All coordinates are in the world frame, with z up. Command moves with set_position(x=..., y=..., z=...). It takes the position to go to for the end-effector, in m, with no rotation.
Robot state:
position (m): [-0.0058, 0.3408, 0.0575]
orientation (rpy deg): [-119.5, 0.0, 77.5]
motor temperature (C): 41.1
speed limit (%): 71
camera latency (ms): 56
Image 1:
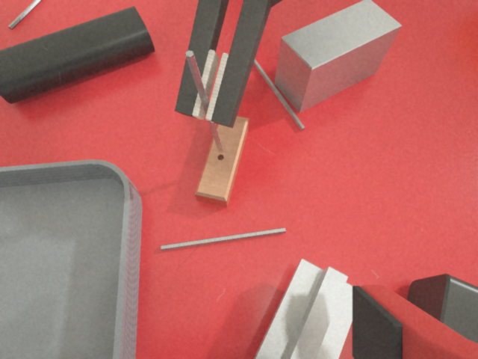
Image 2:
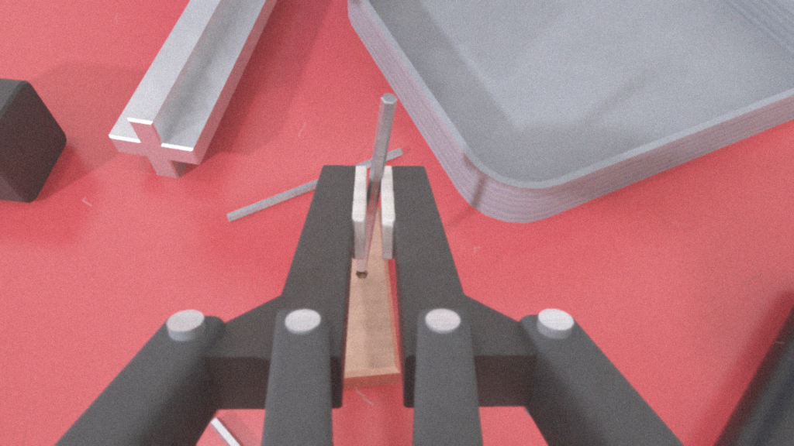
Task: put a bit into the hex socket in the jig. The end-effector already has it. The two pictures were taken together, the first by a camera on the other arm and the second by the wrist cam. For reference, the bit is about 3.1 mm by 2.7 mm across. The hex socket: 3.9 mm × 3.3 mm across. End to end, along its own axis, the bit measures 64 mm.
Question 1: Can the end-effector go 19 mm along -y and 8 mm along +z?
set_position(x=-0.0058, y=0.3218, z=0.0655)

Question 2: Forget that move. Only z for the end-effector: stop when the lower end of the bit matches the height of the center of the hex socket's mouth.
set_position(x=-0.0058, y=0.3408, z=0.0521)
